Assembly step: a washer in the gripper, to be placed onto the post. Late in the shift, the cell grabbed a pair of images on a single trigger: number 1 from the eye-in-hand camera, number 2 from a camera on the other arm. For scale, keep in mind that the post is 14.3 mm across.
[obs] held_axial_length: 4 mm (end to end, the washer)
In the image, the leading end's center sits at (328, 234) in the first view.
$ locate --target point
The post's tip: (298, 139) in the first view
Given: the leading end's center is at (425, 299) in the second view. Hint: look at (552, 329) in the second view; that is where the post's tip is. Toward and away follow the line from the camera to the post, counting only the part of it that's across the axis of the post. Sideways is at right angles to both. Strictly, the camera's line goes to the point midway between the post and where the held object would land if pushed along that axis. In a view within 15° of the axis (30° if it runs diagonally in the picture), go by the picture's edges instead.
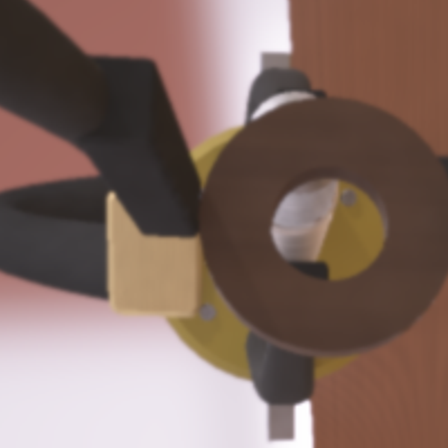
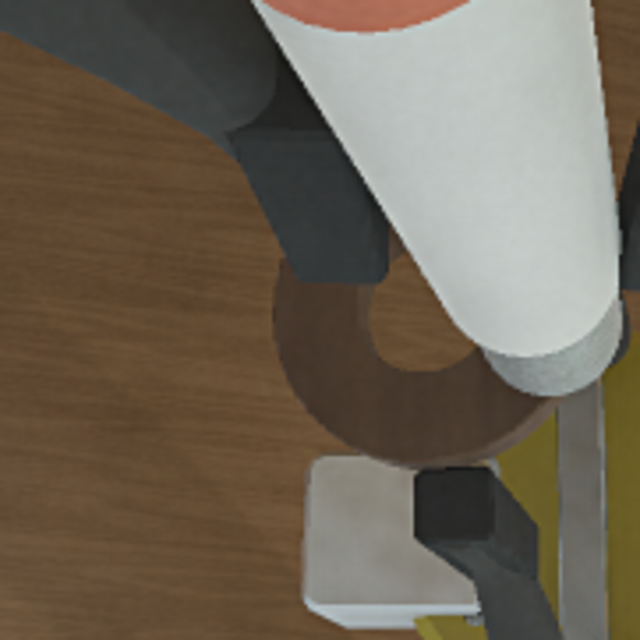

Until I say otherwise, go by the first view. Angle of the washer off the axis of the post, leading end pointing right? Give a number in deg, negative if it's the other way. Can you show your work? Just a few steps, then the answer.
Leading end at (328, 234)
10 mm back along its center line: (331, 207)
If it were straight, that would be at (335, 215)
The difference has a component of 5.8 px left
At about 7.92 px/mm, that's 5.8 / 7.92 = 0.7 mm
Its tail end leans asin(0.7 / 10) = 4° that way, so its leading end points right
So: +4

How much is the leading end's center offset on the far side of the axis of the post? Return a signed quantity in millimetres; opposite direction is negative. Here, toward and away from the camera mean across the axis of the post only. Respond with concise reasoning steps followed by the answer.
The first view: leading end at (328, 234), post at (298, 139)
The second view: leading end at (425, 299), post at (552, 329)
Let g be the gap along the axis, d the offset away from the first view's camera, and s the offset to the right in the first view
s ≈ 7.2 mm
In the first view it looks -11.3 mm out along the axis: 0.32 g + 0.94 d - 0.08 s = -11.3
In the second view it looks -11.3 mm across the axis (right is positive): 0.99 d + 0.11 s = -11.3
Solving: g = 2.4 mm, d = -12.2 mm
So: -12.2

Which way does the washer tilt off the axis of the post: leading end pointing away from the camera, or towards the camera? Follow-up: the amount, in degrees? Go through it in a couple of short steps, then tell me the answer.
If it were straight, the washer would be seen about 14° from end-on
It's seen about 19° from end-on
Its tail end leans 19 - 14 = 5° away from the camera, so its leading end points towards the camera
So: Towards, 5 degrees

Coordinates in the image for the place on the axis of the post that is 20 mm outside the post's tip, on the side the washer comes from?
(307, 80)

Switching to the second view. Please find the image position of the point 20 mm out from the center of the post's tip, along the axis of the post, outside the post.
(567, 371)

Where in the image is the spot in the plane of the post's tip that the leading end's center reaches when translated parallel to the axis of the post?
(421, 293)

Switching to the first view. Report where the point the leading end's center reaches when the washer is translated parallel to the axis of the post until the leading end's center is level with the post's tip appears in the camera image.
(326, 237)
